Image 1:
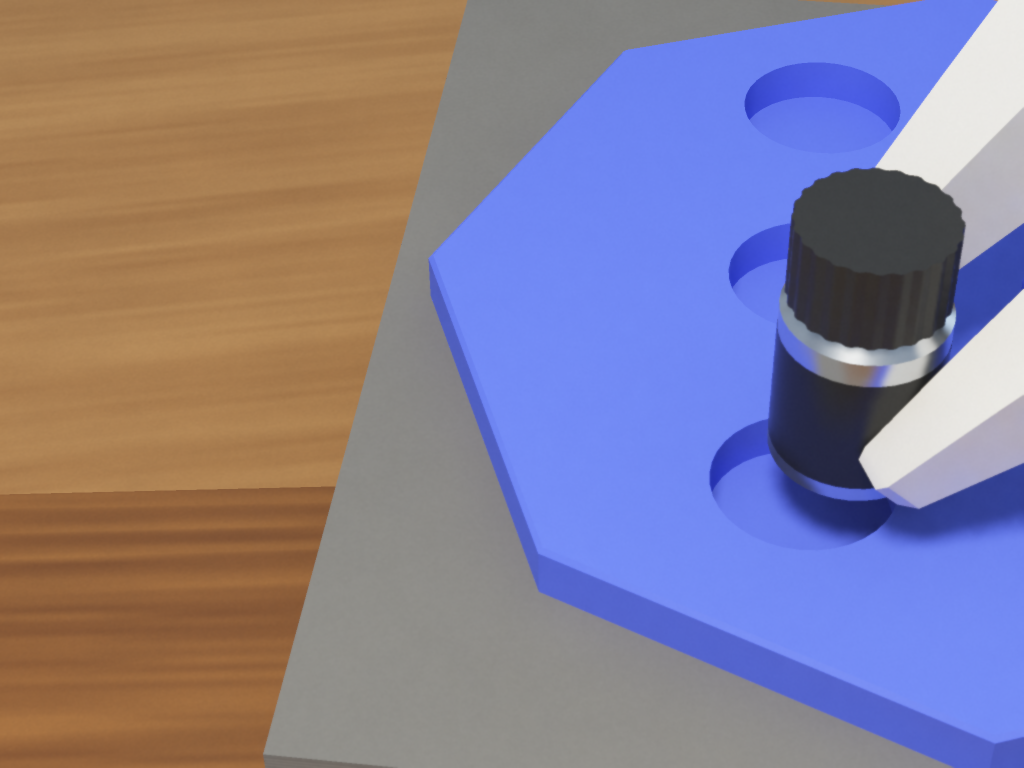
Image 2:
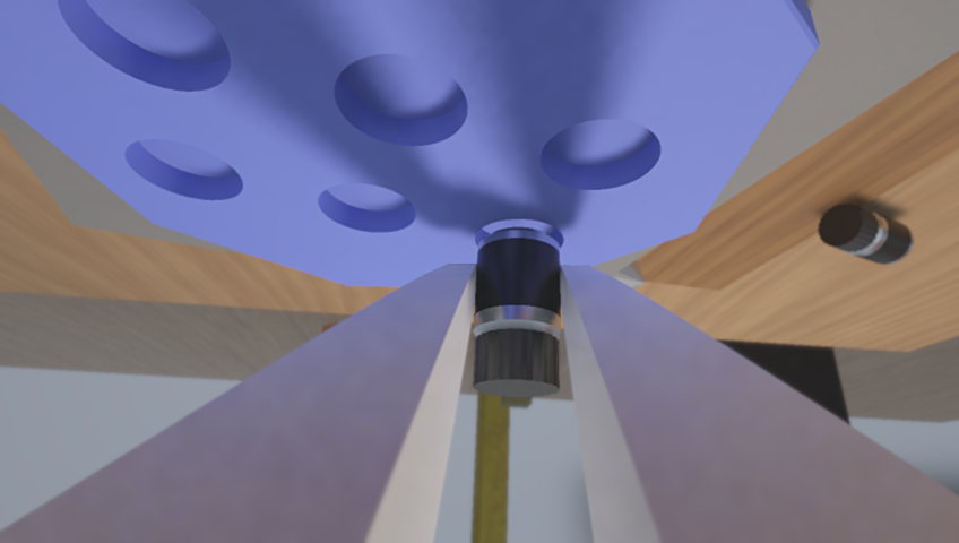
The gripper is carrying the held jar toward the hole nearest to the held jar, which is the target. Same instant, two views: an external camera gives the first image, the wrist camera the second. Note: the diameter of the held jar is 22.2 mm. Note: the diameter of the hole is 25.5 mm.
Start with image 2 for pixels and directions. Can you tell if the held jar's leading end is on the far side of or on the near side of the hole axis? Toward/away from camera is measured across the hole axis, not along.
Near side
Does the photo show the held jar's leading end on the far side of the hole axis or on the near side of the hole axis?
Near side
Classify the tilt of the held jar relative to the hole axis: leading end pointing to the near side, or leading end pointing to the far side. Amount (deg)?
0°
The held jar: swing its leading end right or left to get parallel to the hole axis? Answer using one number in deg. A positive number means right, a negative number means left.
0
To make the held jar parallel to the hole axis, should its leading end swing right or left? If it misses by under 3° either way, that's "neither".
neither
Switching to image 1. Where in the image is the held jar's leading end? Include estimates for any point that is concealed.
(848, 451)
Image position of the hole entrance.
(803, 480)
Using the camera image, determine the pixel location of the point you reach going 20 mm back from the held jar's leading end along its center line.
(862, 340)
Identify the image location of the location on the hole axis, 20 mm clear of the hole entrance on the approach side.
(815, 371)
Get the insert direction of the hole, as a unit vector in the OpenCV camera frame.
[0.02, 0.73, 0.68]
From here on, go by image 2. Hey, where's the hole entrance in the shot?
(519, 241)
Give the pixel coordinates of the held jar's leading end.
(518, 242)
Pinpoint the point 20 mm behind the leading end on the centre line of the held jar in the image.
(517, 311)
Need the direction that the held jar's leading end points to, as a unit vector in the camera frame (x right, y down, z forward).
[0.04, -0.92, 0.40]
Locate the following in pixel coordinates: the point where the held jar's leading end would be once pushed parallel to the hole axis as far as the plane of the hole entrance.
(518, 230)
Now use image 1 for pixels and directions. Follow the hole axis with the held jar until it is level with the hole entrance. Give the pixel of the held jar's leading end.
(846, 470)
